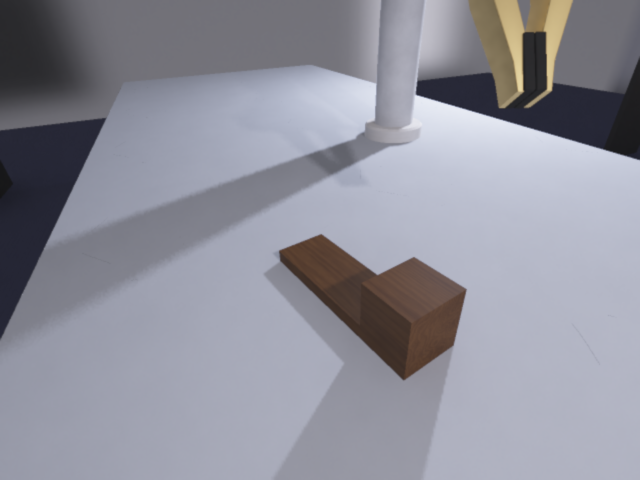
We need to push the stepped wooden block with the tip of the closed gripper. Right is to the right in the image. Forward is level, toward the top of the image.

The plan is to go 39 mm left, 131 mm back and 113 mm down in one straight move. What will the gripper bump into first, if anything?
Nothing
